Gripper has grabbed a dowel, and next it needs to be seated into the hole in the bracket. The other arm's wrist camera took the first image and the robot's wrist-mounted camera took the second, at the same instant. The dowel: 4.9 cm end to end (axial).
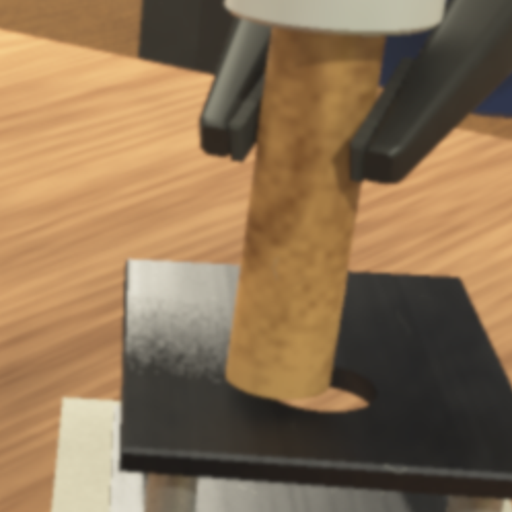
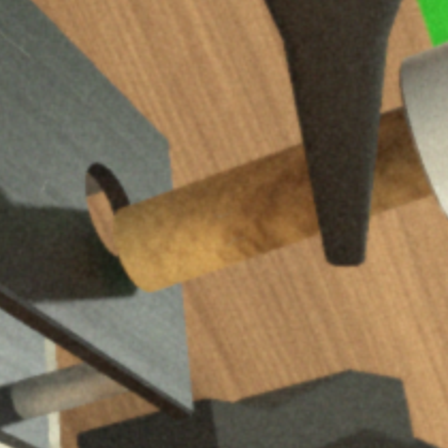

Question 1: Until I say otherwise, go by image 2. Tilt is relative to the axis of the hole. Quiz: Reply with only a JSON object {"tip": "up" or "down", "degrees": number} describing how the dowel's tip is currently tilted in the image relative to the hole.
{"tip": "down", "degrees": 2}
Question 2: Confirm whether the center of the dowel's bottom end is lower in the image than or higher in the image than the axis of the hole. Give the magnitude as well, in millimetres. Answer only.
Lower, 5.1 mm
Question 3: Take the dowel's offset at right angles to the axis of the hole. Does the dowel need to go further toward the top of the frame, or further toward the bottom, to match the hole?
Further toward the top
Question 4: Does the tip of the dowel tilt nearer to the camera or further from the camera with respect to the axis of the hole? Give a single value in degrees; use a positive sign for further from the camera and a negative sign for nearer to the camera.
1
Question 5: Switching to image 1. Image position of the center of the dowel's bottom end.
[276, 379]
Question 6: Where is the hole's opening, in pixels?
[318, 386]
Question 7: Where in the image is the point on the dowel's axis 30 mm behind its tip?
[320, 88]
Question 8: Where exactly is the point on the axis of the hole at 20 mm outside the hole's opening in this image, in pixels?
[343, 202]
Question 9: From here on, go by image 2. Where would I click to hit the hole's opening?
[111, 211]
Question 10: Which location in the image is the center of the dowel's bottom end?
[137, 250]
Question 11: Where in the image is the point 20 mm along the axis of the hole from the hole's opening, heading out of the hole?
[269, 161]
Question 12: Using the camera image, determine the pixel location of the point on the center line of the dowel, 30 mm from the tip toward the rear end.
[373, 166]
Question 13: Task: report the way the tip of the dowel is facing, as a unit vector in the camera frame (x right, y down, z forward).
[-0.92, 0.28, 0.27]
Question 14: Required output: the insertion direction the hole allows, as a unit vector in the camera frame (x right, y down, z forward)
[-0.94, 0.24, 0.24]
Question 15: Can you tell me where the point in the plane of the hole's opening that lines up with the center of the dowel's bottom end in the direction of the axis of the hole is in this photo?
[125, 254]
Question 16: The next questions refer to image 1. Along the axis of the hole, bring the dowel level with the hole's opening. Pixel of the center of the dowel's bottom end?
[275, 393]
